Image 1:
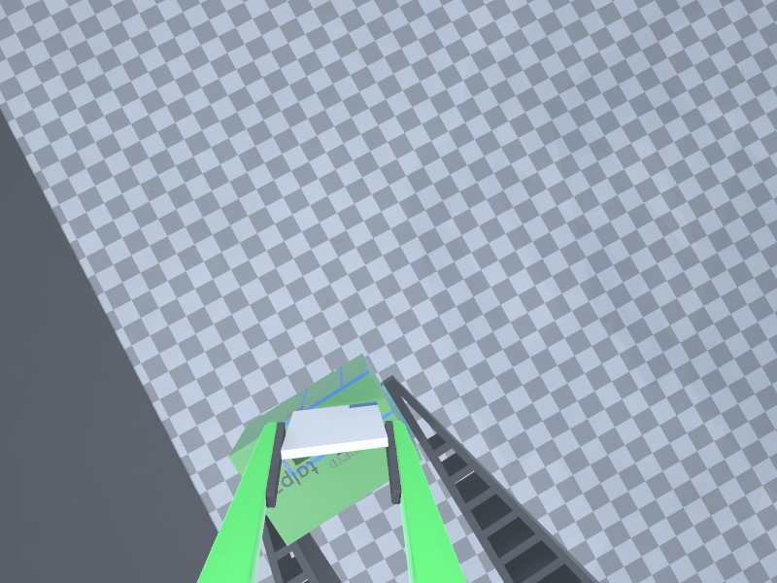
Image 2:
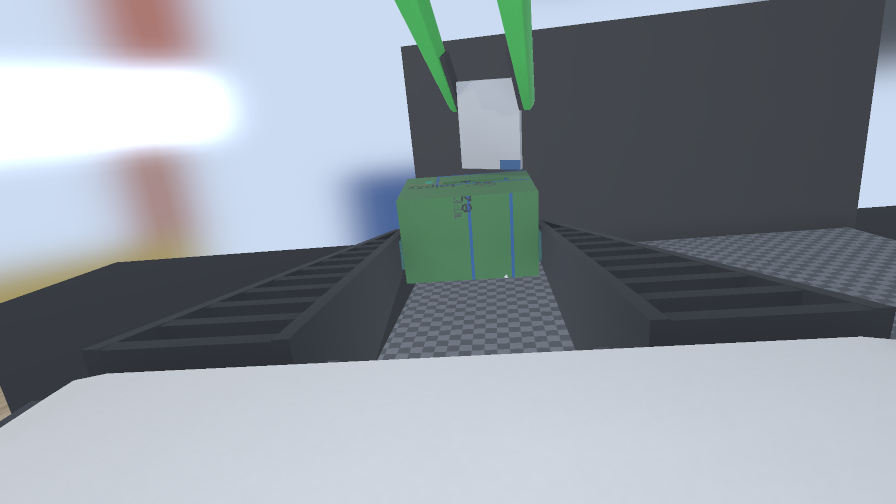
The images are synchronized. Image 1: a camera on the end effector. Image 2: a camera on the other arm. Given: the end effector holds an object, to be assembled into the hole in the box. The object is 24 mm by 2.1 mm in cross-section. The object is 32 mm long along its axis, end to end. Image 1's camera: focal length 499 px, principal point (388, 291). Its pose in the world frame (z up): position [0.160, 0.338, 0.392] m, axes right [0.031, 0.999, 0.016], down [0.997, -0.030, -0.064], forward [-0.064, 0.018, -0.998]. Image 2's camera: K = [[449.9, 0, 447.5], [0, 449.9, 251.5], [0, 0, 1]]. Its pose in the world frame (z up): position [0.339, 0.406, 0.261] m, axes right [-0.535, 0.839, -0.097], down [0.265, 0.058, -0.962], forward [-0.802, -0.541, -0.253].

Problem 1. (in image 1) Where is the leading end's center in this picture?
(335, 409)
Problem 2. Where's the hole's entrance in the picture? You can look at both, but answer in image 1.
(330, 439)
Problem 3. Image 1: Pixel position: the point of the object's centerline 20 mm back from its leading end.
(335, 431)
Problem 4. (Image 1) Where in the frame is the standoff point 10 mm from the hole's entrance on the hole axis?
(329, 451)
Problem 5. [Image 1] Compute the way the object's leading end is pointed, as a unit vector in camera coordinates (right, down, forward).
[-0.10, -0.04, 0.99]
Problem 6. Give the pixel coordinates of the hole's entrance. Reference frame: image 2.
(476, 180)
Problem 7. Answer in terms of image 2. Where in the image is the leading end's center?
(491, 168)
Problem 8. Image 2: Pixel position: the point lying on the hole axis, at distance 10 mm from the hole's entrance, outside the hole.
(474, 153)
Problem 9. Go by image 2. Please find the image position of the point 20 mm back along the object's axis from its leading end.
(488, 114)
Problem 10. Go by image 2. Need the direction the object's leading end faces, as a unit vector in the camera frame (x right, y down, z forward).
[0.08, 0.92, 0.38]
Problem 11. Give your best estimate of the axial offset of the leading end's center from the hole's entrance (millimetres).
2.5 mm
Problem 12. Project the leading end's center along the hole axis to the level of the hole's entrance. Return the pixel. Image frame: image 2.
(491, 175)
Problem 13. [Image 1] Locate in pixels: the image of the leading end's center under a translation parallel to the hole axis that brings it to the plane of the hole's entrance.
(335, 407)
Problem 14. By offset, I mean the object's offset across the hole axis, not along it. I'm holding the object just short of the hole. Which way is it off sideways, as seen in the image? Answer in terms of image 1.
Right.
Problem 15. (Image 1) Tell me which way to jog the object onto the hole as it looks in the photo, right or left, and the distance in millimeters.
Left, 1.3 millimeters
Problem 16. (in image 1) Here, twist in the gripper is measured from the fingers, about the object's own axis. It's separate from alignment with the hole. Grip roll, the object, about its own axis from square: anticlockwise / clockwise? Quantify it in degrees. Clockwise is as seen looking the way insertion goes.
anticlockwise, 6 degrees
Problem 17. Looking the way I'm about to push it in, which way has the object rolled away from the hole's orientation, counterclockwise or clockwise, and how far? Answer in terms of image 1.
Clockwise, 26°.
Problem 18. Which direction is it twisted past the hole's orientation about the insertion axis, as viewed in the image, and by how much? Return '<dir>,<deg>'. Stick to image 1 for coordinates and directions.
clockwise,26
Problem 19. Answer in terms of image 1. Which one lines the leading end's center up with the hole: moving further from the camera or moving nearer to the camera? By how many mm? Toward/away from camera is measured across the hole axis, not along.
further, 9.3 mm
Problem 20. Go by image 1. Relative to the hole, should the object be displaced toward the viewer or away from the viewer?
Away from the viewer
